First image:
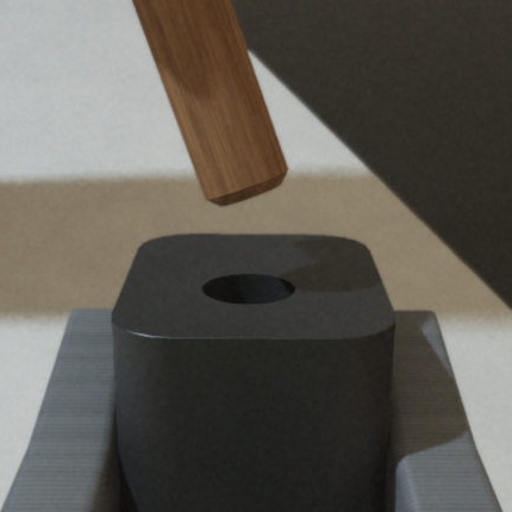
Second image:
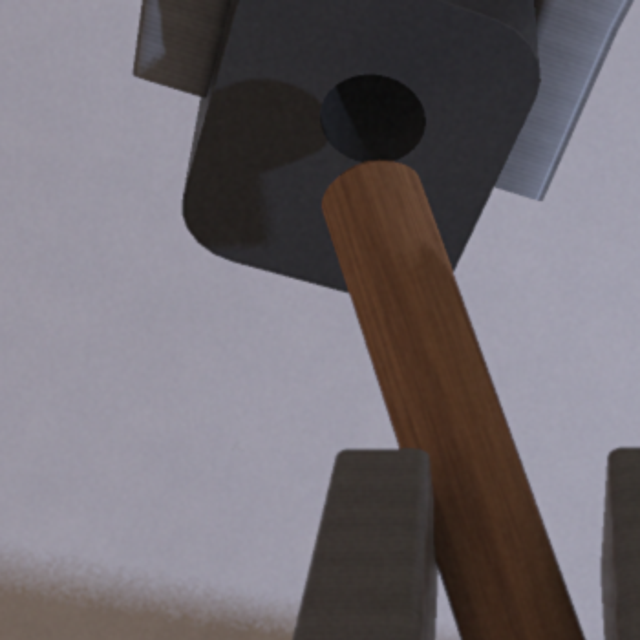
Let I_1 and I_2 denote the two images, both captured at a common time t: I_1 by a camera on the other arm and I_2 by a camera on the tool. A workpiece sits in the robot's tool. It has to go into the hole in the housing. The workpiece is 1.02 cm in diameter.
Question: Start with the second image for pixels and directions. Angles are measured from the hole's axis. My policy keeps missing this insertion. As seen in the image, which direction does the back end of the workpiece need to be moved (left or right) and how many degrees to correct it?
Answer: Left, 17 degrees
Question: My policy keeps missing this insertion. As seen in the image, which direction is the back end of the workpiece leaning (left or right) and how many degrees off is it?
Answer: Right, 17 degrees
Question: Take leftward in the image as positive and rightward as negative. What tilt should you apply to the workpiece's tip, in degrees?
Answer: -17°
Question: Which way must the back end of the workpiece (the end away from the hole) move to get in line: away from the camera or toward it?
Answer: Toward it
